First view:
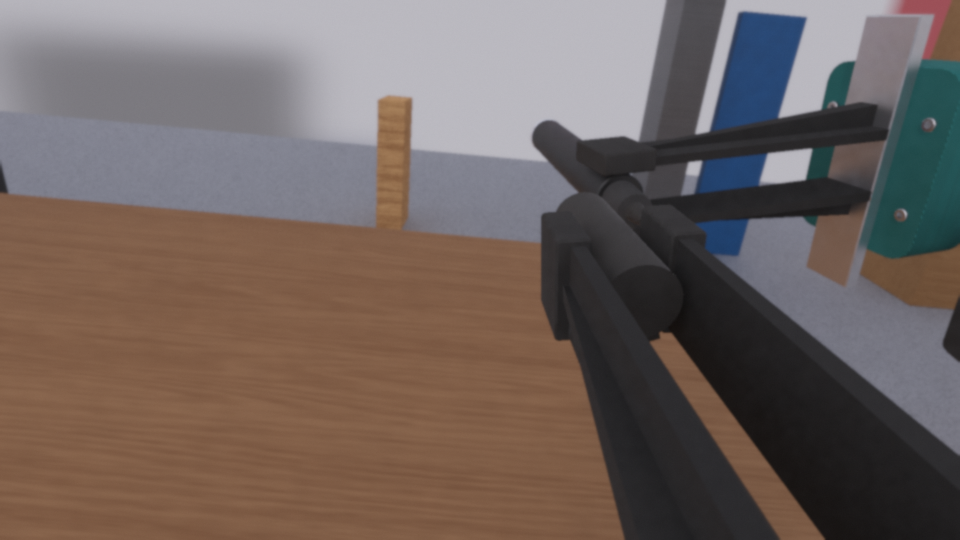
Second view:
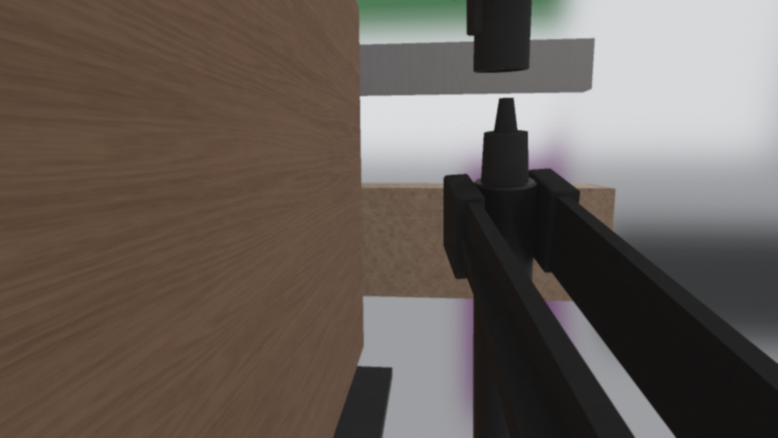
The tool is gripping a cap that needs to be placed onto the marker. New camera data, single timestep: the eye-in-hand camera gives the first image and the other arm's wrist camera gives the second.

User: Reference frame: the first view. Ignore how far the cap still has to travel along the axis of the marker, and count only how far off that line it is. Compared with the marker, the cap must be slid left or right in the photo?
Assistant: Right
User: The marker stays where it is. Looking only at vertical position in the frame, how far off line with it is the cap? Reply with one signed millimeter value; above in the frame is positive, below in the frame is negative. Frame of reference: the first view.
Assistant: +4.0 mm
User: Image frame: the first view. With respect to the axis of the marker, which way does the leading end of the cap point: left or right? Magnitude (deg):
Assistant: Right, 3°
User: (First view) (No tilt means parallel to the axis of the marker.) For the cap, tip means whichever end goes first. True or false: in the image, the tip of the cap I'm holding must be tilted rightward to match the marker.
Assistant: False
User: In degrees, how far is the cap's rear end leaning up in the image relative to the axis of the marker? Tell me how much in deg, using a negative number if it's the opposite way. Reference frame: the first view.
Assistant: 1
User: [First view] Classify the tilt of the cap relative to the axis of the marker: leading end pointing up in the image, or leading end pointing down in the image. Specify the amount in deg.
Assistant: Down, 1°
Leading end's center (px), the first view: (582, 220)
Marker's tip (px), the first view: (645, 221)
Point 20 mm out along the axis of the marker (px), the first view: (674, 246)
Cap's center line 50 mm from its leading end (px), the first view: (639, 299)
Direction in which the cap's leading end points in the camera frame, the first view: [-0.06, -0.41, 0.91]
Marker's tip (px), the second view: (506, 97)
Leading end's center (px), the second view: (500, 70)
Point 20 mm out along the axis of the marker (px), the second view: (508, 15)
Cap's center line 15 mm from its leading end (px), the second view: (502, 18)
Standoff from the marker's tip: 7.1 mm
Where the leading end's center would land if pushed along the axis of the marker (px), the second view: (500, 94)
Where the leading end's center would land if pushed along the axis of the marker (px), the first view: (575, 212)
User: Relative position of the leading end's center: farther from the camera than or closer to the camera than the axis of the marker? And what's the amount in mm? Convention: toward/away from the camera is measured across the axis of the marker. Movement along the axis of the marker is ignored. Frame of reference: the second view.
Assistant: Farther, 22.9 mm
